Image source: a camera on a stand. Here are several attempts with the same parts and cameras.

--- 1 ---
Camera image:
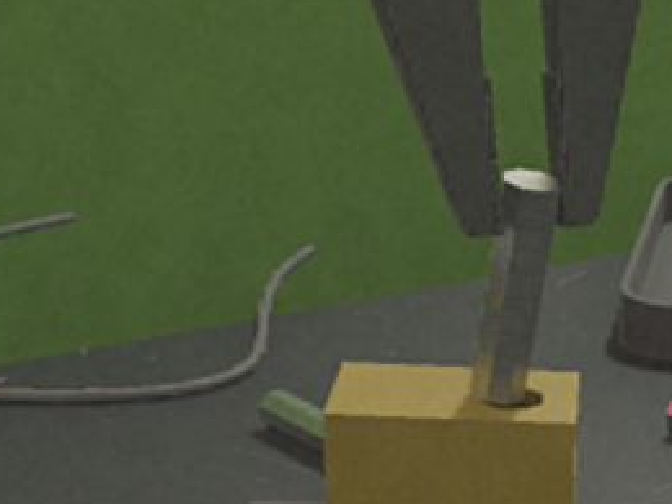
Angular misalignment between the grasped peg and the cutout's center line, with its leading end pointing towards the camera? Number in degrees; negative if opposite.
-3

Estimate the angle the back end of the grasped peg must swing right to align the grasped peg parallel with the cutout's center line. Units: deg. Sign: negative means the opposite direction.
-8

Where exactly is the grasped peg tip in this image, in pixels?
(496, 391)

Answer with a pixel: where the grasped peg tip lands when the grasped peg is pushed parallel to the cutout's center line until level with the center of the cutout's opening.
(496, 396)

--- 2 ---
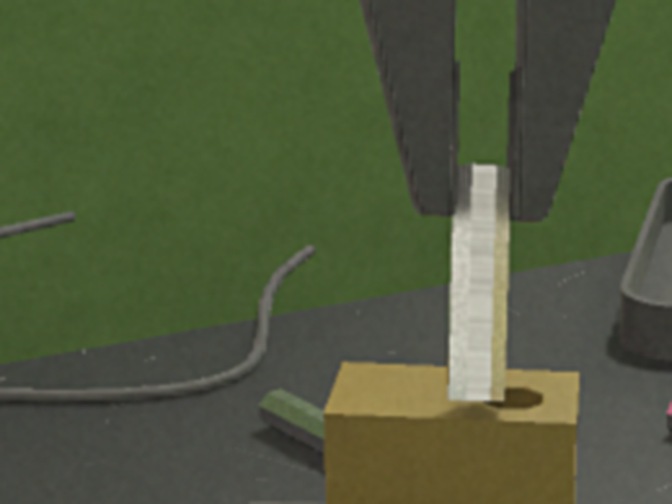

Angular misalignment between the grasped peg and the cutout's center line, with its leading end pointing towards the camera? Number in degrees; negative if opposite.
22

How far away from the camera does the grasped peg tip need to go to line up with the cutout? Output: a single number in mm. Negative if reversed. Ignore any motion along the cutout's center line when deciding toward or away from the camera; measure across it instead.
8.3

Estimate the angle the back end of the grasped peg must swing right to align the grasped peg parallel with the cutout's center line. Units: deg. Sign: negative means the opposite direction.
-1

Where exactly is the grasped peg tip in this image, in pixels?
(475, 400)

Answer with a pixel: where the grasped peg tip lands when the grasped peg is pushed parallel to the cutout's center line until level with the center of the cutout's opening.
(475, 413)

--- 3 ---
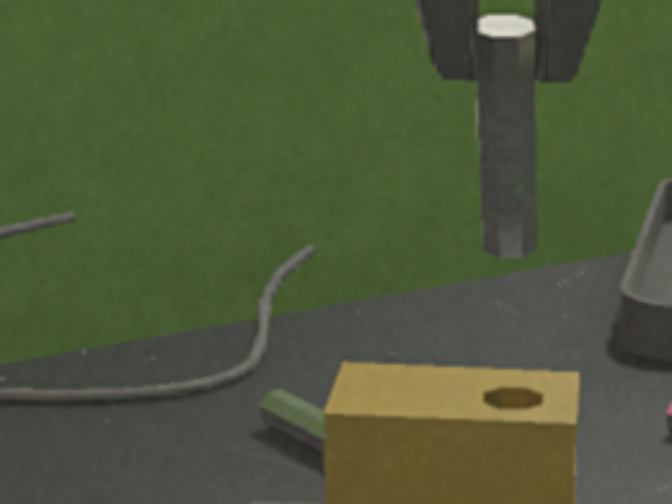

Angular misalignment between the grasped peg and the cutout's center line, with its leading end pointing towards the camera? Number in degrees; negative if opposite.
-10

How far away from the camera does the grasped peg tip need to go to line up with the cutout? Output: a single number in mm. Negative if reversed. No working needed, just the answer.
-5.9

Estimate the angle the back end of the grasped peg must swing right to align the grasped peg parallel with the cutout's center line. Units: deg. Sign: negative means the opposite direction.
2

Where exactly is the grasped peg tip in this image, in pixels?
(509, 245)

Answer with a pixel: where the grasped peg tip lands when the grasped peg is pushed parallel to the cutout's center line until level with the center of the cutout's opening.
(506, 386)

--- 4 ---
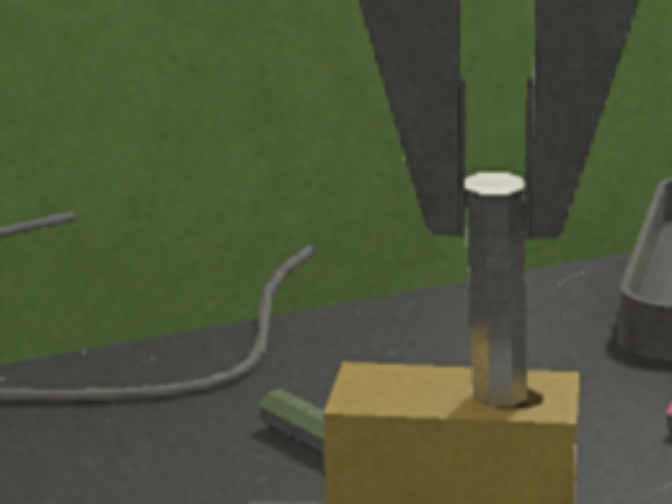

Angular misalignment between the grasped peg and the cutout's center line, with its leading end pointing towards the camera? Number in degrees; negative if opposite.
-6

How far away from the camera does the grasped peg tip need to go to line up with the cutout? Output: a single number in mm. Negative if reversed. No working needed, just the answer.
0.3

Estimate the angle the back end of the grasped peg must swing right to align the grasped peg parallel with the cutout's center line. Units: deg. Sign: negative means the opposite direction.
2

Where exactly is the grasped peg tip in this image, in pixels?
(499, 394)

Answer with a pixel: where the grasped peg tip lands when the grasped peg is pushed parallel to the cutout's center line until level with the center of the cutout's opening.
(499, 397)

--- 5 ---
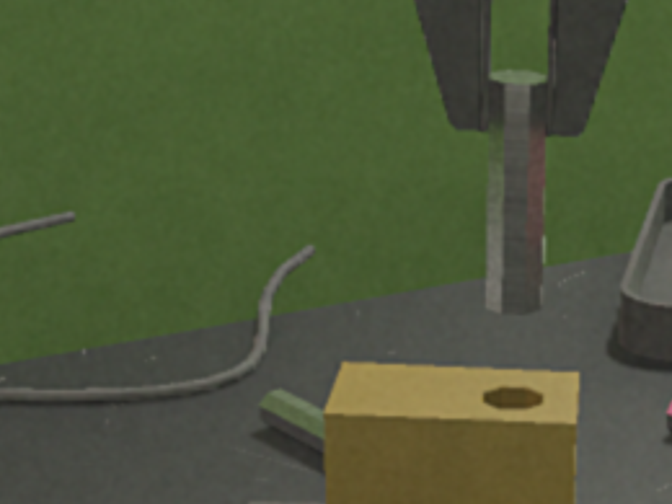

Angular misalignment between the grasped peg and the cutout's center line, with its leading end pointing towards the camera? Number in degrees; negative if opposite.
0

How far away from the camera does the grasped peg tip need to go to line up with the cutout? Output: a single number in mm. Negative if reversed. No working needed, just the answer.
0.0

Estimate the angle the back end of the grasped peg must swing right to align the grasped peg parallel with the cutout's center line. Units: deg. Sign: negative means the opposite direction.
0

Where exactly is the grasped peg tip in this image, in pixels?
(514, 305)

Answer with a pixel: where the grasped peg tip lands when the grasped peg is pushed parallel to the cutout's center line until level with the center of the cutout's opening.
(512, 397)
